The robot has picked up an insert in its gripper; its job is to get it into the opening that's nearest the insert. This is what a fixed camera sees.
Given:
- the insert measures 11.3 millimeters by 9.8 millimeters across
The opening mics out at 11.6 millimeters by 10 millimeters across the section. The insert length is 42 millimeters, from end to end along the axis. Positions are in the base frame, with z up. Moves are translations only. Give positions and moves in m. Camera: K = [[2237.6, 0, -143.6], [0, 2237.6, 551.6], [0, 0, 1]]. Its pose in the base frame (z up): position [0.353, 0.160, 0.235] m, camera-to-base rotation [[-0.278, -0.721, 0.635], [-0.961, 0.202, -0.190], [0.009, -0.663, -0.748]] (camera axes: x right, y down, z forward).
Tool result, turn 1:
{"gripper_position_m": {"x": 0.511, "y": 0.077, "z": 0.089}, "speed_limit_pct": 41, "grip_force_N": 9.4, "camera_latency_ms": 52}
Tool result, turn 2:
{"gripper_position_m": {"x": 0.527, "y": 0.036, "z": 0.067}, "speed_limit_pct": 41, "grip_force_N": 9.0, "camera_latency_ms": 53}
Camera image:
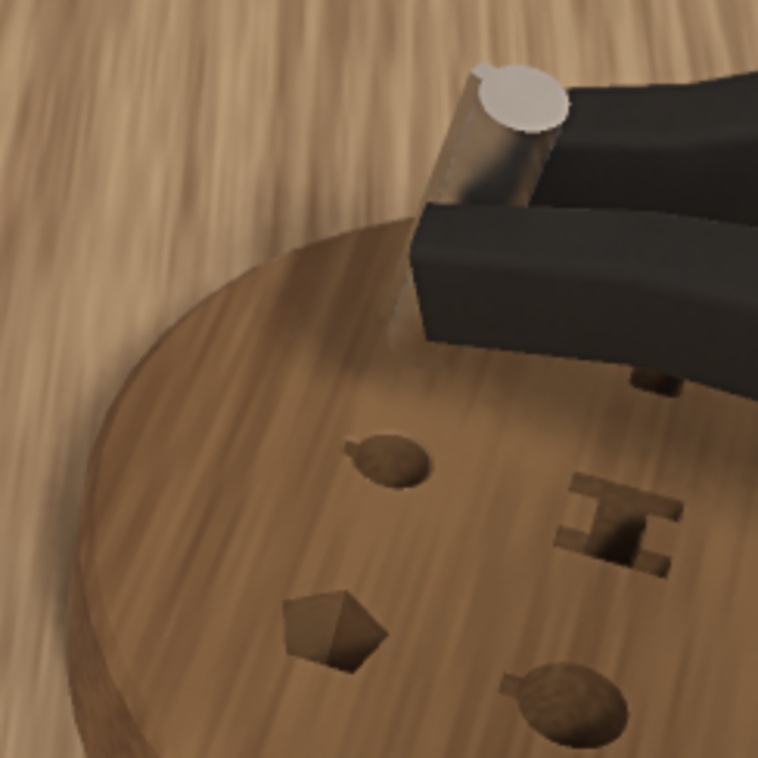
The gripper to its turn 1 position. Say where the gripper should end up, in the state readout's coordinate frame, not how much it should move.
{"x": 0.511, "y": 0.077, "z": 0.089}

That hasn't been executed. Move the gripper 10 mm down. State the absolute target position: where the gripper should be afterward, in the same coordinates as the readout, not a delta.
{"x": 0.527, "y": 0.036, "z": 0.057}
